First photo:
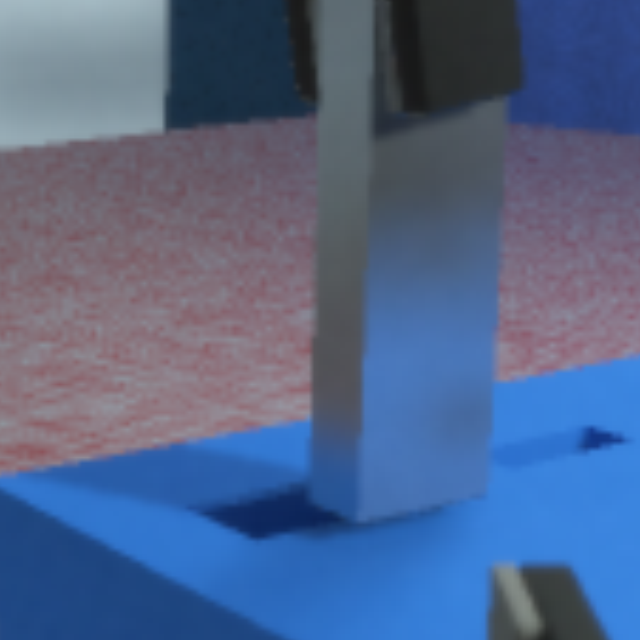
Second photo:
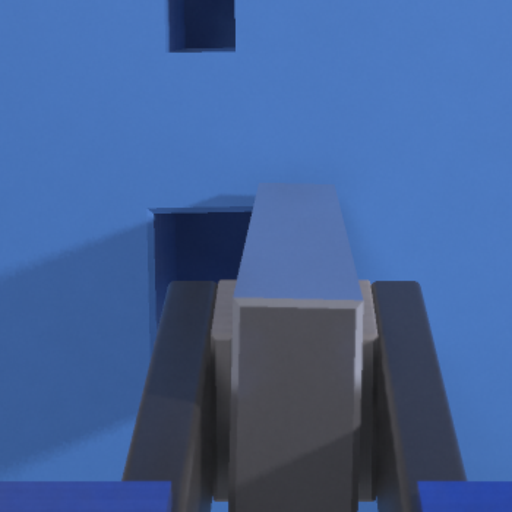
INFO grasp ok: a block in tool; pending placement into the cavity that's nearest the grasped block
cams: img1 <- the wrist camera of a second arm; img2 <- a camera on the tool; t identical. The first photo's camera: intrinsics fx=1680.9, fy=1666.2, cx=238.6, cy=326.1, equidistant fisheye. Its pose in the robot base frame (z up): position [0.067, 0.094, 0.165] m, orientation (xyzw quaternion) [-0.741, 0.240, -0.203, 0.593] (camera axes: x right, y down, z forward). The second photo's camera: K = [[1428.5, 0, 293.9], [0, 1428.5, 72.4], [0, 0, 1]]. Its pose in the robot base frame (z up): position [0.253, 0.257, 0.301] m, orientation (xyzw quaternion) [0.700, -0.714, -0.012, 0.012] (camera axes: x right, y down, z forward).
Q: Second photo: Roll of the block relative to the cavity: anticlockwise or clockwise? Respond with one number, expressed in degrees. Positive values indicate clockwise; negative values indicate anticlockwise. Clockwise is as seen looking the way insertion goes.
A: 3

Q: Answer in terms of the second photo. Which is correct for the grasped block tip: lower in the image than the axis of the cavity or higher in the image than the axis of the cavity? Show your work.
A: Tip at (294, 261), cavity at (206, 305)
Gap along the axis ≈ 2.8 mm
Pushed straight in, it lands at (294, 258)
Its miss has a component of 46.3 px toward the top of the picture
Scale that way ≈ 6.67 px/mm
Offset = 46.3 / 6.67 = 6.9 mm
Final answer: Higher

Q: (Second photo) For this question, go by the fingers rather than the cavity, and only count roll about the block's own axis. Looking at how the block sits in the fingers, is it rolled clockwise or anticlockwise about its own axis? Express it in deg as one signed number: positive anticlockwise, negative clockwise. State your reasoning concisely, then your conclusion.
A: Across its tip, its midline runs from (261, 261) to (328, 262)
Square in the fingers, that would run from (261, 261) to (328, 261)
So it's rolled about 1° clockwise
Final answer: -1

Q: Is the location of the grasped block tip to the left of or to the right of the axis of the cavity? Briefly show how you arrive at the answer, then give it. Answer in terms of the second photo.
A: Tip at (294, 261), cavity at (206, 305)
Gap along the axis ≈ 2.8 mm
Pushed straight in, it lands at (294, 258)
Its miss has a component of 88.4 px to the right
Scale that way ≈ 6.71 px/mm
Offset = 88.4 / 6.71 = 13.2 mm
Final answer: Right
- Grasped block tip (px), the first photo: (399, 501)
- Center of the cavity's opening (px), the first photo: (301, 504)
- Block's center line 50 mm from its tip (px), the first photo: (412, 145)
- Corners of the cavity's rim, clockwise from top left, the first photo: (191, 507), (340, 475), (408, 501), (256, 537)
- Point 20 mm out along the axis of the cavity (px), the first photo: (304, 370)
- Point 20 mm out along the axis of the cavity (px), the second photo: (197, 334)
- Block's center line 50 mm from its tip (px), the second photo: (294, 335)
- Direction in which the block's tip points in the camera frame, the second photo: [0.00, -0.03, 1.00]
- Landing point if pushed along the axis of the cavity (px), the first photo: (398, 520)

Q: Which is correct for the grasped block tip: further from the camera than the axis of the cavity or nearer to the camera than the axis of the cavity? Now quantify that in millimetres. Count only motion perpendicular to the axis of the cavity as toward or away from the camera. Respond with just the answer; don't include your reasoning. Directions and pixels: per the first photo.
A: Nearer, 5.7 mm
